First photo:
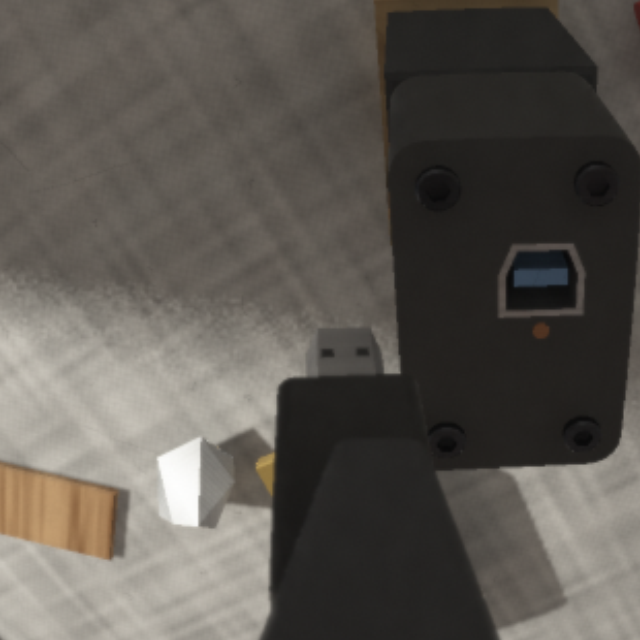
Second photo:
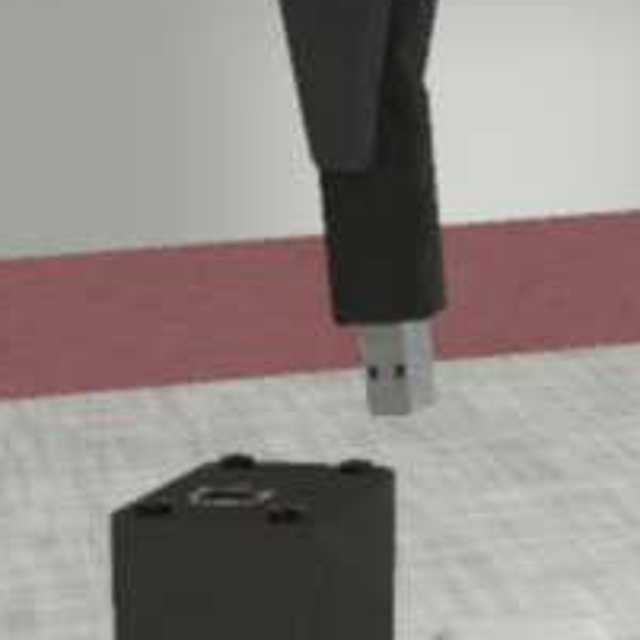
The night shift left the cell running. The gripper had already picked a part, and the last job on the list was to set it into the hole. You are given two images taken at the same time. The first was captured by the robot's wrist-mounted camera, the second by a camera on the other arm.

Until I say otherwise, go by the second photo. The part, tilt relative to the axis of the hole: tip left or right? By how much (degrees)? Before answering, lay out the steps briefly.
Tip at (398, 410)
30 mm back along its center line: (377, 176)
If it were straight, that would be at (400, 174)
The difference has a component of 22.7 px left
At about 7.93 px/mm, that's 22.7 / 7.93 = 2.9 mm
Its tail end leans asin(2.9 / 30) = 6° that way, so its tip points right
Final answer: Right, 6°
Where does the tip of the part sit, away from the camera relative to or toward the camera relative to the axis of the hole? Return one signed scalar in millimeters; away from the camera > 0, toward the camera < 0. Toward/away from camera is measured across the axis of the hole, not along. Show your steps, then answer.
The second photo: tip at (398, 410), hole at (228, 496)
The first photo: tip at (343, 357), hole at (541, 280)
Let g be the gap along the axis, d the offset away from the second photo's camera, and s the offset to the right in the second photo
s ≈ 22.6 mm
In the second photo it looks 11.0 mm out along the axis: 0.98 g + 0.19 d - 0.01 s = 11.0
In the first photo it looks 1.8 mm out along the axis: 0.47 g + 0.88 d = 1.8
Solving: g = 12.3 mm, d = -4.5 mm
Final answer: -4.5
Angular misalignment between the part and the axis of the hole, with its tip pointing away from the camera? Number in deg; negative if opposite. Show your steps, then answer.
If it were straight, the part would be seen about 81° from end-on
It's seen about 80° from end-on
Its tail end leans 81 - 80 = 1° toward the camera, so its tip points away from the camera
Final answer: 1
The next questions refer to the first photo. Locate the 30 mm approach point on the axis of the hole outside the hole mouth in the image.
(584, 430)
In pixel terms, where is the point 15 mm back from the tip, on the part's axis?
(349, 434)
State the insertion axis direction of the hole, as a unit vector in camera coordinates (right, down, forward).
[0.02, -0.57, 0.82]
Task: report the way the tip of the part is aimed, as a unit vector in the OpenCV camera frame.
[-0.07, -0.53, 0.84]
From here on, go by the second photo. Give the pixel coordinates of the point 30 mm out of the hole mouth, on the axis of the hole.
(224, 270)
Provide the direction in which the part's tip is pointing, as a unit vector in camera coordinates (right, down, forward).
[0.10, 0.96, 0.28]
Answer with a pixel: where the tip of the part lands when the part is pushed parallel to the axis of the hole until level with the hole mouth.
(398, 502)
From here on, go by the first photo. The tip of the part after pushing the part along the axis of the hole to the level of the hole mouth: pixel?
(349, 303)
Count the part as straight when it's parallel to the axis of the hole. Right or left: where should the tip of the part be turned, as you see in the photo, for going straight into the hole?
right
